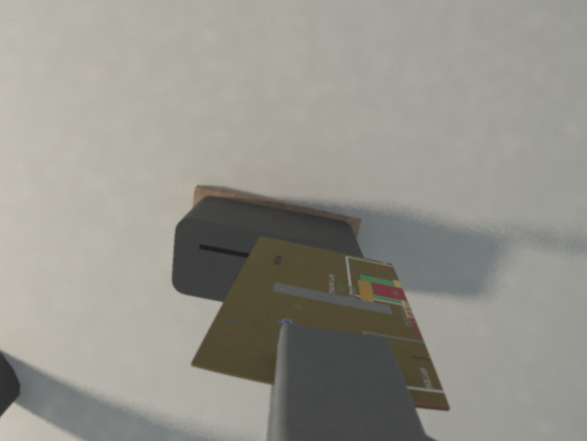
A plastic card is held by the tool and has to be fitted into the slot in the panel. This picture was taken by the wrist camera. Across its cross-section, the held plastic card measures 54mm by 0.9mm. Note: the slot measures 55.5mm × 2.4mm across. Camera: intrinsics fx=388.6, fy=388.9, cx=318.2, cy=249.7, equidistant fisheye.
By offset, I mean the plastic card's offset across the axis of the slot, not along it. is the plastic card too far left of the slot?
no

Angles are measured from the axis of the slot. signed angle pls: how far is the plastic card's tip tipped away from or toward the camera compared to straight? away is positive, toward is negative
+2°

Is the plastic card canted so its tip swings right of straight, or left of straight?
Right

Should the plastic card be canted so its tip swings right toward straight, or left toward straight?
Left

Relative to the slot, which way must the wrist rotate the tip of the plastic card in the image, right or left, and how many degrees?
Left, 4 degrees

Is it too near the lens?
Yes

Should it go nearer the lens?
No
